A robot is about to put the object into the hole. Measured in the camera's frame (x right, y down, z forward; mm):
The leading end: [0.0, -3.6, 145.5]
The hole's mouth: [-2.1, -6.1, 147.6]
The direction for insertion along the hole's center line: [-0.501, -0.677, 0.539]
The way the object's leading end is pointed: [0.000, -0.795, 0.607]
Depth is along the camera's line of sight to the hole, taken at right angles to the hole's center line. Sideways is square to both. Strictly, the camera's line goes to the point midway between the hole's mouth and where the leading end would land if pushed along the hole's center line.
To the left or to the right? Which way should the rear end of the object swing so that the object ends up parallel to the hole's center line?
right

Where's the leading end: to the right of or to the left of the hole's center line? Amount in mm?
0.2 mm right

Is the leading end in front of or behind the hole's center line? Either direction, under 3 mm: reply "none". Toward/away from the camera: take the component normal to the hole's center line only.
none
